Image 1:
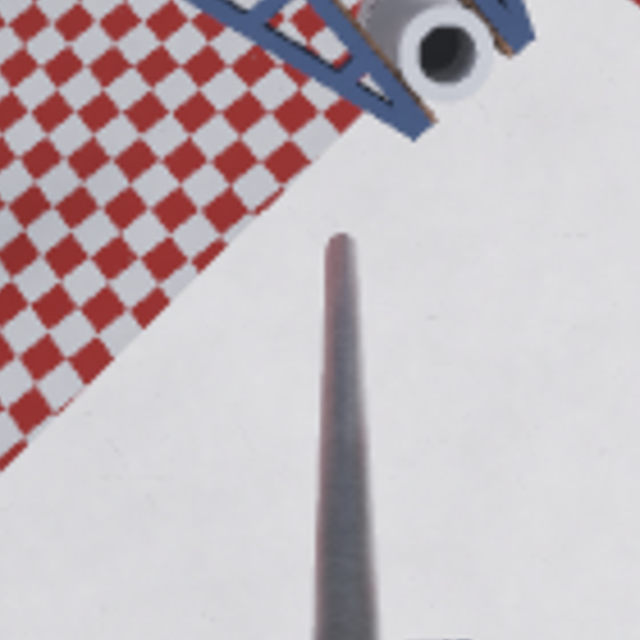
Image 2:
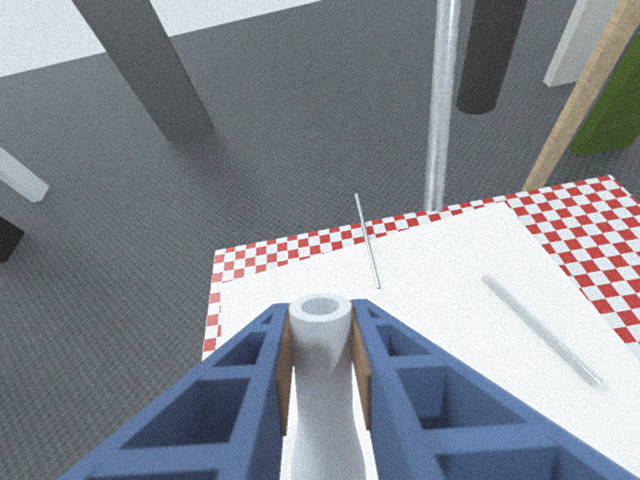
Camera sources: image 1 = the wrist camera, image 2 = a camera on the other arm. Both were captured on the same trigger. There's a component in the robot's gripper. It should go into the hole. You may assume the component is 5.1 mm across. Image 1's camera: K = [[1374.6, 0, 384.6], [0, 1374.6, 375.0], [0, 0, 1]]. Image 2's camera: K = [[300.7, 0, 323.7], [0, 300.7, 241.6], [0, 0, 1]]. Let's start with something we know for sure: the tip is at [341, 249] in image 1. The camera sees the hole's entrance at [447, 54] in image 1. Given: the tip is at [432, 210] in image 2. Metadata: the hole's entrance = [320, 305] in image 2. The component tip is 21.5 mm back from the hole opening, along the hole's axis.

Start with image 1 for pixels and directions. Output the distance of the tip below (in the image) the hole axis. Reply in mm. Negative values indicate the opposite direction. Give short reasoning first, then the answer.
Tip at [341, 249], hole at [447, 54]
Gap along the axis ≈ 21.5 mm
Pushed straight in, it lands at [339, 224]
Its miss has a component of 168.7 px down in the image
Scale that way ≈ 6.02 px/mm
Offset = 168.7 / 6.02 = 28.0 mm
So: 28.0
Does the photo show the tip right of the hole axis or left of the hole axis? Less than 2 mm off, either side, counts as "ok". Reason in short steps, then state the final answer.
Tip at [341, 249], hole at [447, 54]
Gap along the axis ≈ 21.5 mm
Pushed straight in, it lands at [339, 224]
Its miss has a component of 107.0 px left
Scale that way ≈ 5.97 px/mm
Offset = 107.0 / 5.97 = 17.9 mm
So: left
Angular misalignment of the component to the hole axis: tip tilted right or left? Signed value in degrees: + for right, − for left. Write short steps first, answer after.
Tip at [341, 249]
50 mm back along its center line: [343, 345]
If it were straight, that would be at [349, 332]
The difference has a component of 6.1 px left
At about 8.32 px/mm, that's 6.1 / 8.32 = 0.7 mm
Its back end leans asin(0.7 / 50) = 1° that way, so its tip points right
So: 1
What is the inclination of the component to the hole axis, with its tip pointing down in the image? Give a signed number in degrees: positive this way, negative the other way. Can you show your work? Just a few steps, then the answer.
Tip at [341, 249]
50 mm back along its center line: [343, 345]
If it were straight, that would be at [349, 332]
The difference has a component of 13.1 px down in the image
At about 8.03 px/mm, that's 13.1 / 8.03 = 1.6 mm
Its back end leans asin(1.6 / 50) = 2° that way, so its tip points up in the image
So: -2
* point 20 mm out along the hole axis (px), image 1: [459, 63]
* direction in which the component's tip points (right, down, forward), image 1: [-0.03, -0.32, 0.95]
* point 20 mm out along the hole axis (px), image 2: [316, 229]
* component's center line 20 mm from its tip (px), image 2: [438, 131]
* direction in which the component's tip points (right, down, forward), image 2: [0.01, 0.97, 0.24]
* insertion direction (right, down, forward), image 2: [0.04, 0.97, 0.26]
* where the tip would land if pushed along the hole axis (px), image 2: [429, 284]
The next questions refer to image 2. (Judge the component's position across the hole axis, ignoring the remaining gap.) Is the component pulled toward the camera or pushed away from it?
pushed
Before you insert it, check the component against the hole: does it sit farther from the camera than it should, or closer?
Farther
